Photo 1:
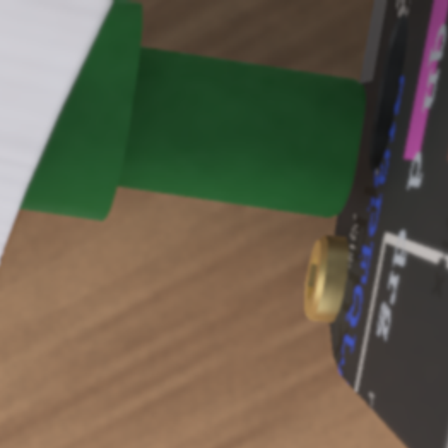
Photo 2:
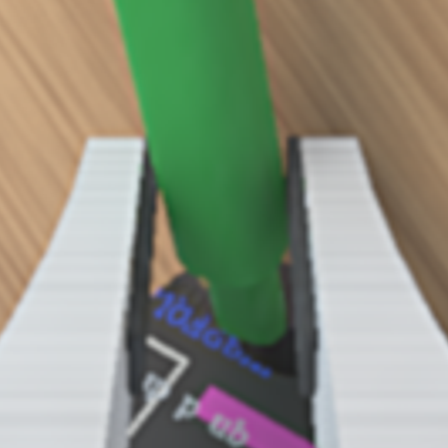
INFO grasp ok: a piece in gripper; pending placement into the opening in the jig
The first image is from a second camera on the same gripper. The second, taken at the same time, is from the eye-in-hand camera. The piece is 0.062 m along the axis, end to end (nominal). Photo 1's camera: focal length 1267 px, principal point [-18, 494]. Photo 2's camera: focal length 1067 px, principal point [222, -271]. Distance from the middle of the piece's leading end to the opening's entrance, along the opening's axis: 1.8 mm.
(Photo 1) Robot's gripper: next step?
Tilt the piece's tail end 2 degrees toward the bottom of the picture and 5 degrees away from the viewer, pivoting on its leading end. Roll it 12 degrees clockwise, as seen from its tail end. Shift the piece 3 mm toward the top of the picture. Then guide it straight in.

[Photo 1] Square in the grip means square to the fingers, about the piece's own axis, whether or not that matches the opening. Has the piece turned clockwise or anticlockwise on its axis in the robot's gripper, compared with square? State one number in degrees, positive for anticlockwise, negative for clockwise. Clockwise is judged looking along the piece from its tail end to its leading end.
-23
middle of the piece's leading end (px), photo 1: [346, 150]
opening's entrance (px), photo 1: [387, 94]
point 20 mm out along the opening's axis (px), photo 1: [58, 59]
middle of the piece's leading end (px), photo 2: [251, 320]
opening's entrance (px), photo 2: [278, 346]
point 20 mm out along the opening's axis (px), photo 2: [258, 206]
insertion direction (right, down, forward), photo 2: [0.13, 0.94, 0.33]
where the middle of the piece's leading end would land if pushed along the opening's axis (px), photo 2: [253, 332]
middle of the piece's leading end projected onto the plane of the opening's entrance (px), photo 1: [376, 153]

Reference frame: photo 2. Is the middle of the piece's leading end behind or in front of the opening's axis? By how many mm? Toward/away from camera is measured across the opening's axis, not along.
behind, 2 mm

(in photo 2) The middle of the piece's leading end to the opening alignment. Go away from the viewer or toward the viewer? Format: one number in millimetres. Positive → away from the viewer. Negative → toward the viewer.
-2
